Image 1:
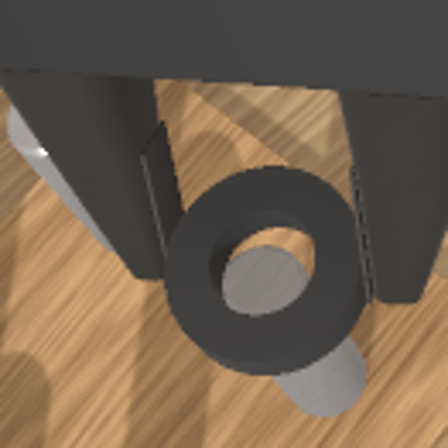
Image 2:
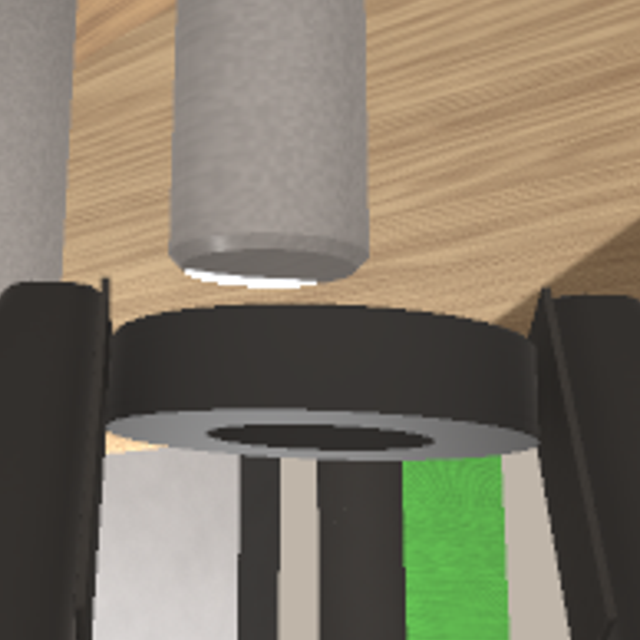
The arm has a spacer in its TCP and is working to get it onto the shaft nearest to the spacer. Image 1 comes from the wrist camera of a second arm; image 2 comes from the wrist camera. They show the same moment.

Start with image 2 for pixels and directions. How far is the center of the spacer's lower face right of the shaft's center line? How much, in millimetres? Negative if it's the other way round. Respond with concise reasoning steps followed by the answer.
Leading end at (321, 344), shaft at (268, 268)
Gap along the axis ≈ 5.4 mm
Pushed straight on, it lands at (321, 270)
Its miss has a component of 52.4 px right
Scale that way ≈ 13.47 px/mm
Offset = 52.4 / 13.47 = 3.9 mm
=> 3.9
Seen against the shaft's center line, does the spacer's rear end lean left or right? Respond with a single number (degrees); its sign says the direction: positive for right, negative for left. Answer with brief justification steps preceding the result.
Leading end at (321, 344)
10 mm back along its center line: (319, 486)
If it were straight, that would be at (322, 486)
The difference has a component of 3.1 px left
At about 14.16 px/mm, that's 3.1 / 14.16 = 0.2 mm
Its rear end leans asin(0.2 / 10) = 1° that way, so its leading end points right
=> -1
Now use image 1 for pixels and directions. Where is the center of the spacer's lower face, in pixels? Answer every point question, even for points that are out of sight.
(274, 278)
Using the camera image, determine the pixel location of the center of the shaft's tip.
(259, 288)
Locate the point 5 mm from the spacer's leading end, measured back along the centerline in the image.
(264, 266)
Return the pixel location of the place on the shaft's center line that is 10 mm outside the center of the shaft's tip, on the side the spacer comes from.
(241, 264)
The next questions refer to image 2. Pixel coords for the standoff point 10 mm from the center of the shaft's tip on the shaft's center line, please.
(267, 406)
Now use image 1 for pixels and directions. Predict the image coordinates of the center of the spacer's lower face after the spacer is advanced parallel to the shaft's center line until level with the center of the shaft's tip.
(283, 291)
